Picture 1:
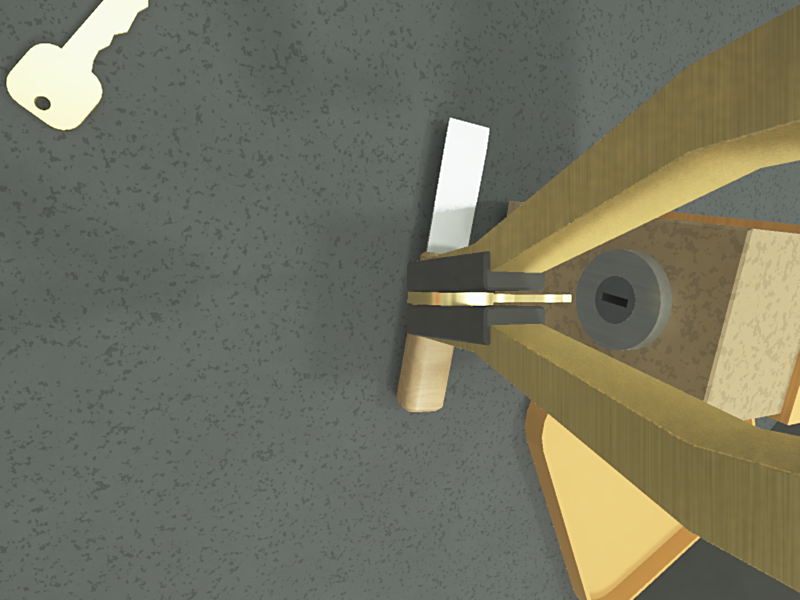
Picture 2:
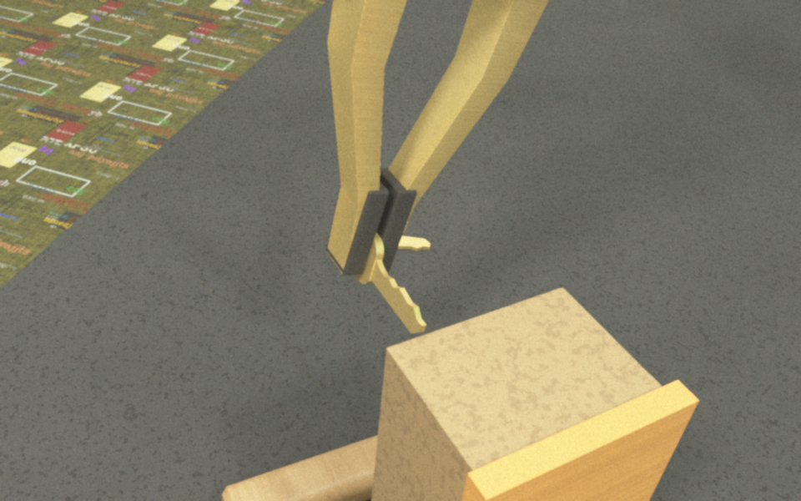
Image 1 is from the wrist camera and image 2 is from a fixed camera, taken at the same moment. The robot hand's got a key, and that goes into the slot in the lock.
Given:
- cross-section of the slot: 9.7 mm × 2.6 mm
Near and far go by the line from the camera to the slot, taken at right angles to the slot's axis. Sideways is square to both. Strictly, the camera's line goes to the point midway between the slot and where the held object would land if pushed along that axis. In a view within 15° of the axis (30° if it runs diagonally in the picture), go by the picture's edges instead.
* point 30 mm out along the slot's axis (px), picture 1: (540, 300)
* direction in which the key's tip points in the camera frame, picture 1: [0.89, 0.00, 0.45]
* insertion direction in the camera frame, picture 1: [0.89, 0.00, 0.45]
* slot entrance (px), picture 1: (614, 299)
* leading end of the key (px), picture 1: (567, 298)
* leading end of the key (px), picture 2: (422, 328)
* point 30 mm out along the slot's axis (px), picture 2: (406, 314)
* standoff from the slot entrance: 21.3 mm

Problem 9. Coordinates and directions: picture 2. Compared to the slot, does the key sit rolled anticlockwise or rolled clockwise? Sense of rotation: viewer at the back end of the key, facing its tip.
anticlockwise

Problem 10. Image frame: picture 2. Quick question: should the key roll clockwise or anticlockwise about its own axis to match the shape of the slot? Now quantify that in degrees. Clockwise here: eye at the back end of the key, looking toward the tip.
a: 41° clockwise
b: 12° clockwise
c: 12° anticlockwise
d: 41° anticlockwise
b

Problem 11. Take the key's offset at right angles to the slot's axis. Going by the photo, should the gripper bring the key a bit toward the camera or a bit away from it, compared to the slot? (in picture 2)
A bit away from the camera, 0.6 mm.

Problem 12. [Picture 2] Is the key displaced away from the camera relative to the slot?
No
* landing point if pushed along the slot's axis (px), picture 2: (459, 376)
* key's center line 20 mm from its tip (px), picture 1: (512, 298)

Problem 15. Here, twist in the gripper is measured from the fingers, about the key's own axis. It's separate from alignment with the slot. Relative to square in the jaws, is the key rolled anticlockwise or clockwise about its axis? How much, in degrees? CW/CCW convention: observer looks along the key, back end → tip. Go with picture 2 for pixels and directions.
2° clockwise
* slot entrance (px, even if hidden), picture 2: (456, 380)
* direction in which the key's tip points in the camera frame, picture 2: [0.48, 0.59, -0.65]

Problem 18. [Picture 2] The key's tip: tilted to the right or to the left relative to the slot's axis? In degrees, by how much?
0°
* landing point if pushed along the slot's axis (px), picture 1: (618, 298)
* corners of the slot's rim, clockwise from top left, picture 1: (602, 292), (628, 299), (626, 308), (601, 300)
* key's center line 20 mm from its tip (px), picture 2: (391, 288)
